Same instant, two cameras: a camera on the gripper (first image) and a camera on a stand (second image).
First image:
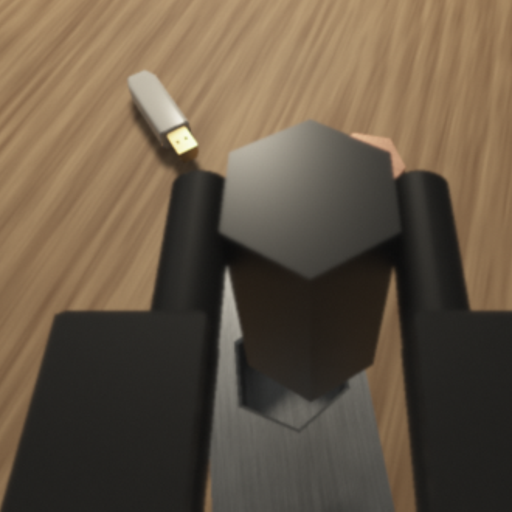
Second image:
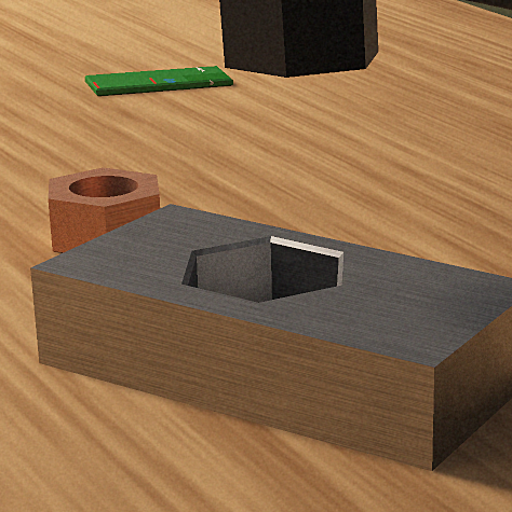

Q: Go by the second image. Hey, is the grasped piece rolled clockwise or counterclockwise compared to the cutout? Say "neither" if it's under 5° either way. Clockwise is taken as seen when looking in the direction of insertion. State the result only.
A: Clockwise
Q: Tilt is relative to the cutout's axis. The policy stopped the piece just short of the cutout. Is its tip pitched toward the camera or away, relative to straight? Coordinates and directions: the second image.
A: Its tip is pitched toward the camera.
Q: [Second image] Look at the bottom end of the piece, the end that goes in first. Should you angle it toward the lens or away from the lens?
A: away
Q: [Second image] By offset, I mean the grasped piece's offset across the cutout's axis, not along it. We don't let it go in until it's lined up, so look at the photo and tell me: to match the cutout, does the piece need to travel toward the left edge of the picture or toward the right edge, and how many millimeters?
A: Toward the left edge, 8 mm
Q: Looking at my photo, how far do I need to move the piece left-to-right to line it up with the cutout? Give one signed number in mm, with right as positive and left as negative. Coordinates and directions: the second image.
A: -8 mm
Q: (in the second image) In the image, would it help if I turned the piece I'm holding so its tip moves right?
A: No
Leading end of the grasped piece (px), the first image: (310, 329)
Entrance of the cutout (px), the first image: (290, 364)
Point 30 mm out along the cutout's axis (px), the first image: (287, 325)
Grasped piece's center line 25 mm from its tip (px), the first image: (310, 273)
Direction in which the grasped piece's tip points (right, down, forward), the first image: [0.00, 0.67, 0.74]
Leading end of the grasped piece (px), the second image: (303, 59)
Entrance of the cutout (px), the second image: (265, 267)
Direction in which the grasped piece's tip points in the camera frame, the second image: [0.00, 0.93, 0.37]
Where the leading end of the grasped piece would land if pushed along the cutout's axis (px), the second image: (306, 266)
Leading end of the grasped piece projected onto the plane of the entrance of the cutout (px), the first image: (310, 386)
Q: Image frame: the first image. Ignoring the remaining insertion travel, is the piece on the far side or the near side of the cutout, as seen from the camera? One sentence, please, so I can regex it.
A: It is on the near side.
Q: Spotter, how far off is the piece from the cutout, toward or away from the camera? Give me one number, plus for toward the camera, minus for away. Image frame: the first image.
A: +6 mm
